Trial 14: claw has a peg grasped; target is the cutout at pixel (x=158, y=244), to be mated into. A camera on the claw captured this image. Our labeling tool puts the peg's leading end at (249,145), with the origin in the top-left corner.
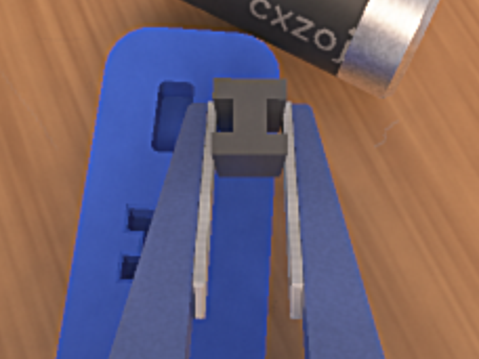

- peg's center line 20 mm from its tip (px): (249,129)
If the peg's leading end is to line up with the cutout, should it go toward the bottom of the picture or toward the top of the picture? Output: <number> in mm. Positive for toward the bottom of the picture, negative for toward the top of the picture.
17.9
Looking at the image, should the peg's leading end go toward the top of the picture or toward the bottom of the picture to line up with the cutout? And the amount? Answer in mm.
17.9 mm down
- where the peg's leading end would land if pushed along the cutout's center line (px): (248,152)
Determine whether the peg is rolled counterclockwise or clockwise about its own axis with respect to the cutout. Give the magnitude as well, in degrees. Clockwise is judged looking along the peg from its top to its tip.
3° counterclockwise
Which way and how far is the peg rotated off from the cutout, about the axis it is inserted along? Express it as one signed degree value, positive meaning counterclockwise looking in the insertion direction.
+3°
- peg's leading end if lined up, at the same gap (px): (156,239)
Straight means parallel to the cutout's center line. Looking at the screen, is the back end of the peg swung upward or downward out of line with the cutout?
downward
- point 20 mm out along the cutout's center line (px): (150,226)
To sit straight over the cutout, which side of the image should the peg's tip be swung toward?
Left
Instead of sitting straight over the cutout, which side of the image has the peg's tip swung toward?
Right
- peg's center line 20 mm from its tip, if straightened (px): (252,116)
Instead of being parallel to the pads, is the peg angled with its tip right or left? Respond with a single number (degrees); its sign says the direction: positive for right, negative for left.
0
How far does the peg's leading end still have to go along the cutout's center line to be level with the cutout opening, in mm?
Can't tell exactly when looking along the axis: roughly 1 to 19 mm. A side view would help.
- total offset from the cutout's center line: 25.0 mm
